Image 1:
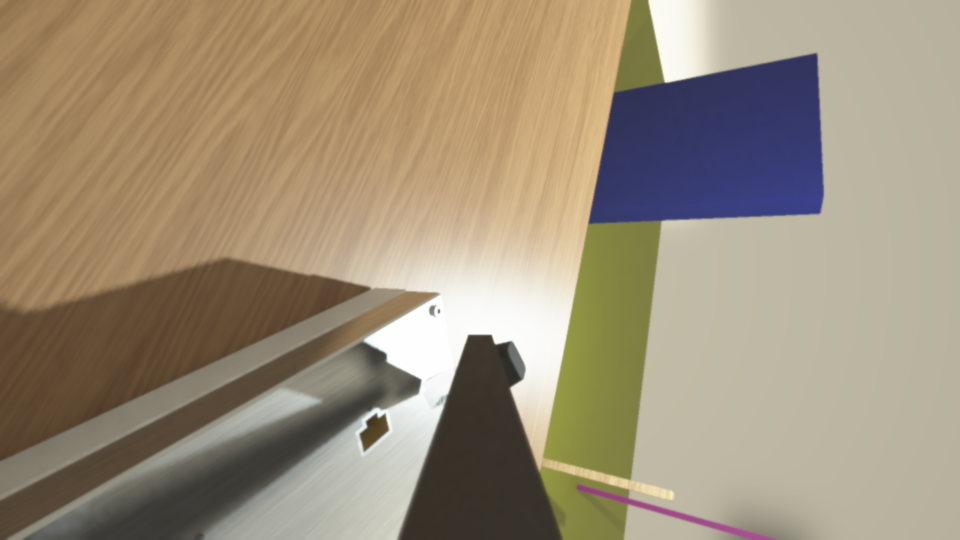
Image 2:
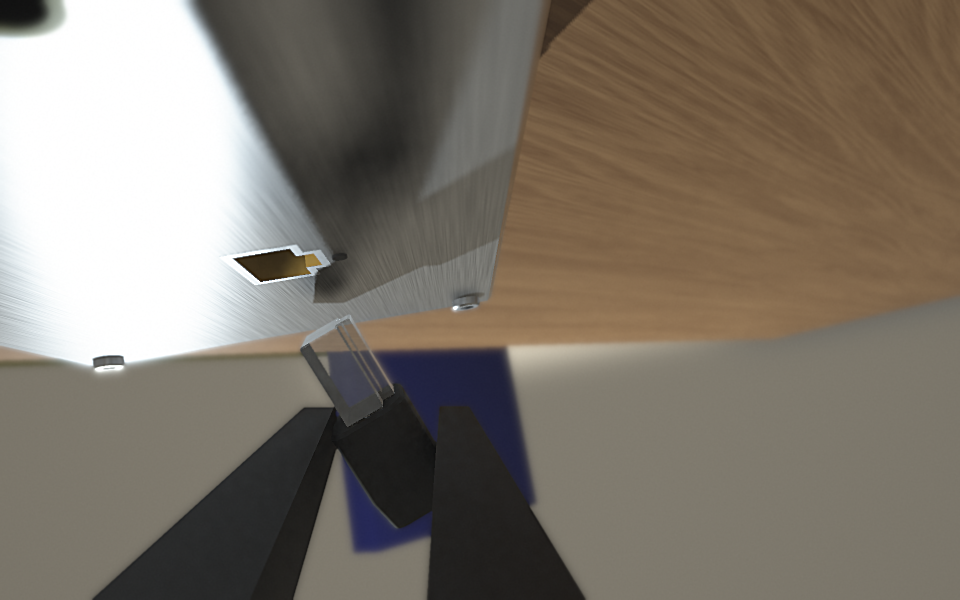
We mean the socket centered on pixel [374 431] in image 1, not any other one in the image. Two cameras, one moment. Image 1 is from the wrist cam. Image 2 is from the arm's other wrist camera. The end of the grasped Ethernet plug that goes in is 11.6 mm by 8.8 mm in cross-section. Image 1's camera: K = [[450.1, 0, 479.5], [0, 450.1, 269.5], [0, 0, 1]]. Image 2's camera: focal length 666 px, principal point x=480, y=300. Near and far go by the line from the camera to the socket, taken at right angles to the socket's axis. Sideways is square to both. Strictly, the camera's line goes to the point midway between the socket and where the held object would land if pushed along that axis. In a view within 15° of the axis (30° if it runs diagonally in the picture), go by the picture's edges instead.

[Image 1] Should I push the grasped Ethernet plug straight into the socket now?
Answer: Not yet. Tilt the grasped Ethernet plug's back end 29 degrees down in the image and 3 degrees toward the camera, pivoting on its tip. Shift the grasped Ethernet plug 15.8 mm down in the image and 18.2 mm toward the camera. Then guide it straight in.
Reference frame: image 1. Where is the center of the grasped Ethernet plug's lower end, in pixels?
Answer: x=431, y=394
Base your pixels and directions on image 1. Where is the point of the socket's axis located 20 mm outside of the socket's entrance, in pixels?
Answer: x=423, y=445
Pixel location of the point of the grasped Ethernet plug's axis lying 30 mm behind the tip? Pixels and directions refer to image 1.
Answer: x=506, y=364
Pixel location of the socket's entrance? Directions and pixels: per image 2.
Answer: x=274, y=266
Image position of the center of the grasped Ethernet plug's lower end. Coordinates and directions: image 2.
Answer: x=319, y=332
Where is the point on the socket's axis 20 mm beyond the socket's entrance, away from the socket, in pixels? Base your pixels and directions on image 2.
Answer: x=292, y=418
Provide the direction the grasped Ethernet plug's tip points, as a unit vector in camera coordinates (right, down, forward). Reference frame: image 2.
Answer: [-0.48, -0.86, -0.19]
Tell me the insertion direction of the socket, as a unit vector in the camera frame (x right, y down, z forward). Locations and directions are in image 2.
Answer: [-0.18, -0.96, 0.21]
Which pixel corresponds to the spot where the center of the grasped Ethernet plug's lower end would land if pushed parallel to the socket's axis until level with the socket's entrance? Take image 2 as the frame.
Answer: x=316, y=304
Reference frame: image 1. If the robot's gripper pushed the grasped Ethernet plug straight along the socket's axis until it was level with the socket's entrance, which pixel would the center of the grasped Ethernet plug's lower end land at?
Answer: x=421, y=392
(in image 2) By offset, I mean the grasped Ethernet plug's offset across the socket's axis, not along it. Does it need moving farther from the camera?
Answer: No.
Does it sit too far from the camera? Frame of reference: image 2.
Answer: Yes.
